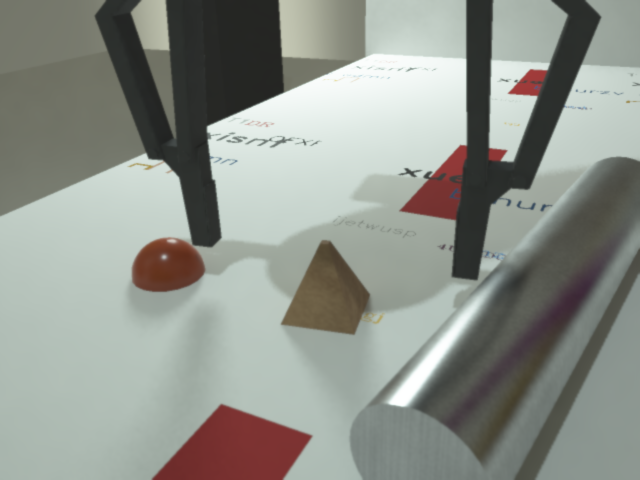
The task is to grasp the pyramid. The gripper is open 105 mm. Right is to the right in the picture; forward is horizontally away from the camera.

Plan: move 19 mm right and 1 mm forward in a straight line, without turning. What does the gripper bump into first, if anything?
The solid steel rod
